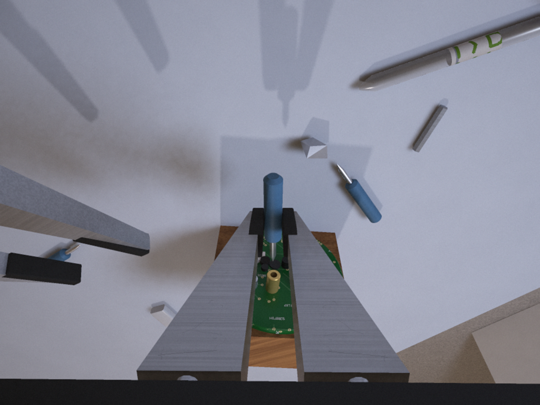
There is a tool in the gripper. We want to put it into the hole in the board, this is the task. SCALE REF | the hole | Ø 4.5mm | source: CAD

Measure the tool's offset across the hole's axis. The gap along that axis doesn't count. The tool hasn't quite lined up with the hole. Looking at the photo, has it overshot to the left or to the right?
It has overshot to the left.

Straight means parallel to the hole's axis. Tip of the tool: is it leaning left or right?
Right.

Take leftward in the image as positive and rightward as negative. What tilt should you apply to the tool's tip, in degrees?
4.6°

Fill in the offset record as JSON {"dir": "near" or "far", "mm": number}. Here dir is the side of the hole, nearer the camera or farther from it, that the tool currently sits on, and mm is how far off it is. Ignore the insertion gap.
{"dir": "near", "mm": 2.1}

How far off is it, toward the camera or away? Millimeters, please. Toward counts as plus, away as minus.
+2.1 mm
